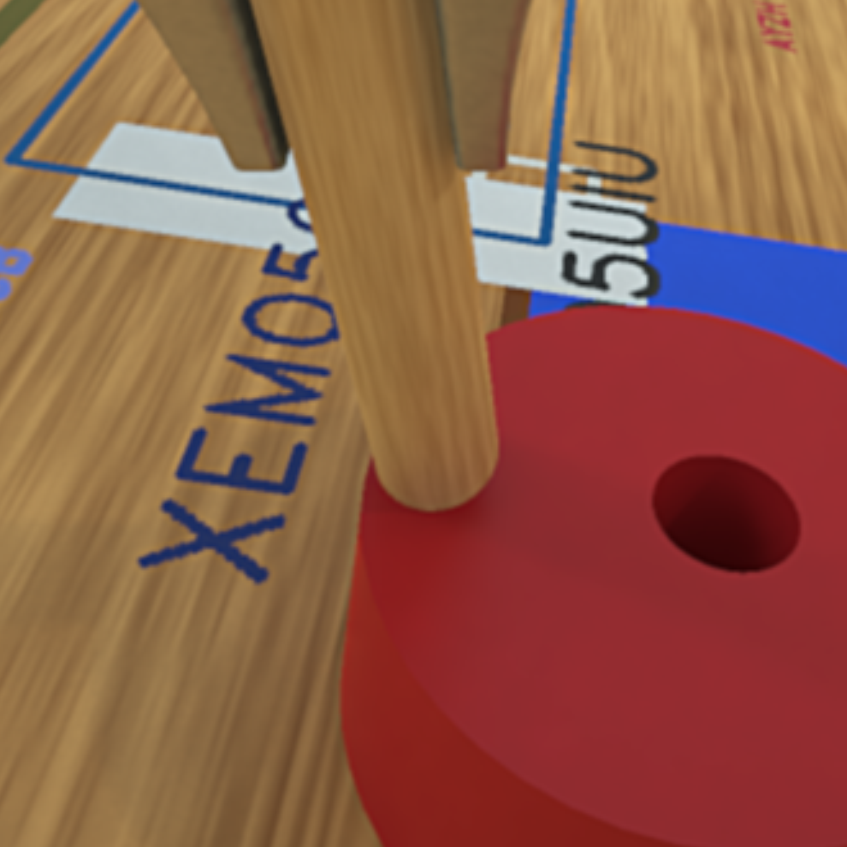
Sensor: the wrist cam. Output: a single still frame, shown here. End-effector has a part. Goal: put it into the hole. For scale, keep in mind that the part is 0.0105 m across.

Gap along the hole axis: 0.0020 m

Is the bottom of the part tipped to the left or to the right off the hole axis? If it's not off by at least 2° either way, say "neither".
Right

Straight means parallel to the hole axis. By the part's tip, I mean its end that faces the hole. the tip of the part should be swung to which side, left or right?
left
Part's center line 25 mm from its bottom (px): (405, 285)
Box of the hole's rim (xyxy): [652, 455, 800, 573]
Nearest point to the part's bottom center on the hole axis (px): (731, 493)

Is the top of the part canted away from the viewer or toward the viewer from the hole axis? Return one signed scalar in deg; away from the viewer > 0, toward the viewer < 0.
-20
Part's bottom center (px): (436, 451)
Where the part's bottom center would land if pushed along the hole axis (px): (434, 468)
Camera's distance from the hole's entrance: 12.1 cm
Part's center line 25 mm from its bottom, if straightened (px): (473, 209)
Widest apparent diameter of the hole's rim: 155 px
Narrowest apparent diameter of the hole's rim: 110 px
